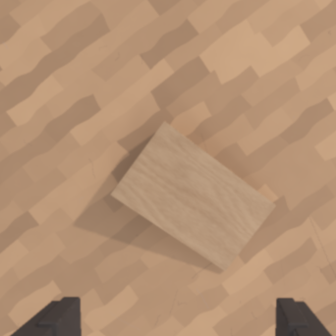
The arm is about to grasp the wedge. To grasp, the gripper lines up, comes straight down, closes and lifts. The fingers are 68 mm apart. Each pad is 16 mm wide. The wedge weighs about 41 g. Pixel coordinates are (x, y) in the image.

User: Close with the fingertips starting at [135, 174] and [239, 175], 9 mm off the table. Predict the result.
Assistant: A finger hits the wedge on the way in.
